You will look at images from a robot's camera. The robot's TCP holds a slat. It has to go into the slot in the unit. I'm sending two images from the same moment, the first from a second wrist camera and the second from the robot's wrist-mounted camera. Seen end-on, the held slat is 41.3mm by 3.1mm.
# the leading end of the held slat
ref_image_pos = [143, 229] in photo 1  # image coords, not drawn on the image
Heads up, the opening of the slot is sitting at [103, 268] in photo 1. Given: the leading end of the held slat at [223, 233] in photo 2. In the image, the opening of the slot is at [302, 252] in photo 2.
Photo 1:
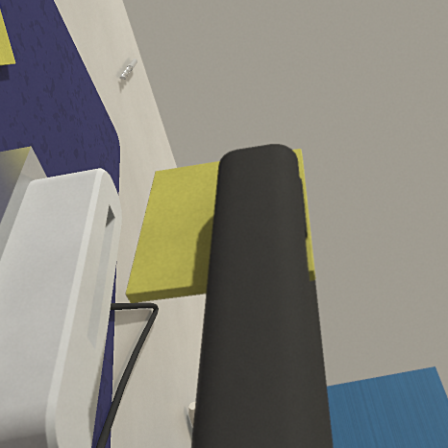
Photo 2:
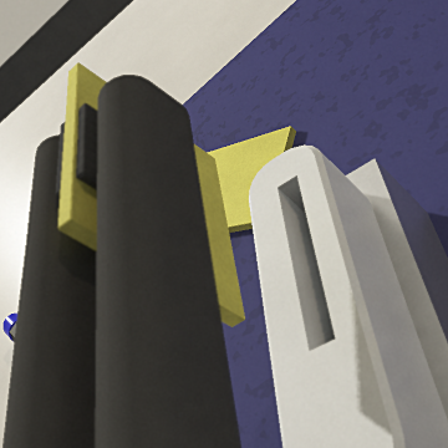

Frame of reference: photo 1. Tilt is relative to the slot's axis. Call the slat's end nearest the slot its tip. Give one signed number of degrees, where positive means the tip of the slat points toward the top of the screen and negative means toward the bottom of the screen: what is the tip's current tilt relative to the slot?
2

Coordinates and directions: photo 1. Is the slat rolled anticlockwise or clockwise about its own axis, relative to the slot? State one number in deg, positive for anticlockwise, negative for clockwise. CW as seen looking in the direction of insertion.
0

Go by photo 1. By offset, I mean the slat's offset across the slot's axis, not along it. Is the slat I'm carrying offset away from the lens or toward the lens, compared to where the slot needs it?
It's offset toward the lens.

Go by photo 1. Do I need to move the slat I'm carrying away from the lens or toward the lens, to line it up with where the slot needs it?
I need to move it away from the lens.

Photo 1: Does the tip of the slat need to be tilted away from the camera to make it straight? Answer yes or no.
no

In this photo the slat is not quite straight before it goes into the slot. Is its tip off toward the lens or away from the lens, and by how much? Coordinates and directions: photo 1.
Away from the lens, 7°

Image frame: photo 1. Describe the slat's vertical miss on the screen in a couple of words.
Too far up
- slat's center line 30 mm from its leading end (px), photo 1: [265, 212]
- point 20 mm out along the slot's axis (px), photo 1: [181, 254]
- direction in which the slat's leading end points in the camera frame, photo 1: [-0.98, 0.15, 0.12]
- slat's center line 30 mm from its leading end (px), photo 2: [111, 161]
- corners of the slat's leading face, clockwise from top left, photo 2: [205, 166], [215, 159], [246, 320], [232, 327]
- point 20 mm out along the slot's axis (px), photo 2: [237, 195]
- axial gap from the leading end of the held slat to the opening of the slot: 1.29 cm
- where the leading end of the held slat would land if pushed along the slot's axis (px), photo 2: [263, 268]
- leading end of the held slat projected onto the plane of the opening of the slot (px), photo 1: [91, 239]

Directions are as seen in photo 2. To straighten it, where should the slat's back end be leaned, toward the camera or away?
It should be leaned away from the camera.

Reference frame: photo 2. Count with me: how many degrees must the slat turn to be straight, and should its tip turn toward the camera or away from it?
4 degrees, toward the camera.

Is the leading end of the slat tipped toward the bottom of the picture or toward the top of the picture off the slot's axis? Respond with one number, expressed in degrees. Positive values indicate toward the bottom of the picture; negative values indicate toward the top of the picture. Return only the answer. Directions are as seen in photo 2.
-6

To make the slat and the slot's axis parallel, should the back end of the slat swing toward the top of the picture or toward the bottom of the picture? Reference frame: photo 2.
up

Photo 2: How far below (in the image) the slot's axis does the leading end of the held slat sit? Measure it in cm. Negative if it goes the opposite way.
0.75
